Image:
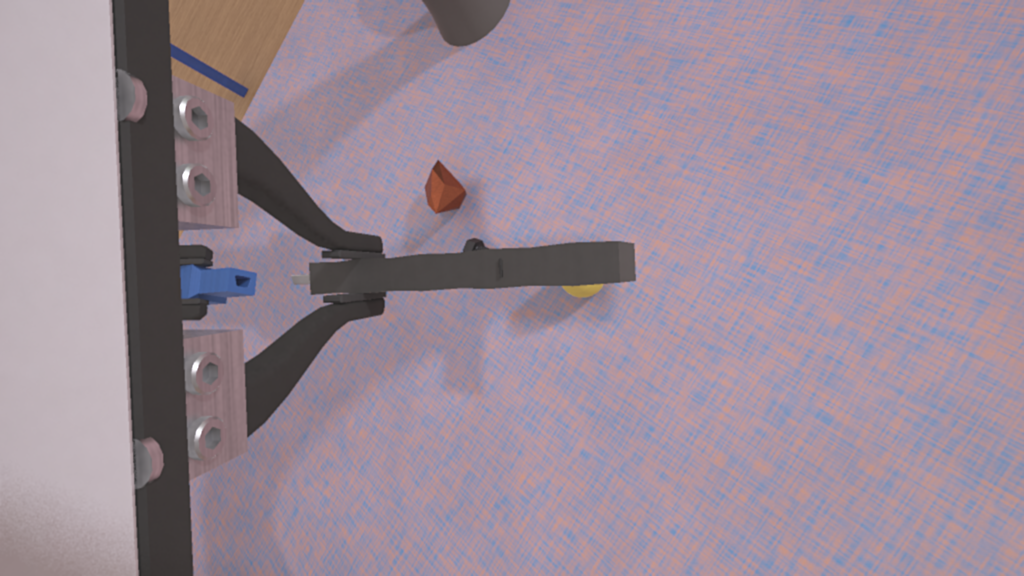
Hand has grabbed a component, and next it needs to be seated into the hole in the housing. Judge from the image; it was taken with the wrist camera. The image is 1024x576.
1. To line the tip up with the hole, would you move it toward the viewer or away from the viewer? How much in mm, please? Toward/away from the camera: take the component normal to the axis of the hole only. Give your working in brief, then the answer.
Tip at [298, 279], hole at [242, 281]
Gap along the axis ≈ 22.4 mm
Pushed straight in, it lands at [238, 285]
Its miss has a component of 4.6 px toward the viewer
Scale that way ≈ 3.31 px/mm
Offset = 4.6 / 3.31 = 1.4 mm
Final answer: away, 1.4 mm
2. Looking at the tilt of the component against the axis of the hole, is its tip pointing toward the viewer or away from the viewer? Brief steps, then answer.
If it were straight, the component would be seen about 42° from end-on
It's seen about 39° from end-on
Its back end leans 42 - 39 = 3° toward the viewer, so its tip points away from the viewer
Final answer: away
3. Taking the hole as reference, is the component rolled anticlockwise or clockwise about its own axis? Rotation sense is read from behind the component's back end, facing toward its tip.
anticlockwise
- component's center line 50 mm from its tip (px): [463, 270]
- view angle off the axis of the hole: 37 degrees
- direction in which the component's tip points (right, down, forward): [-0.88, 0.03, 0.47]
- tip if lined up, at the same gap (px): [302, 276]
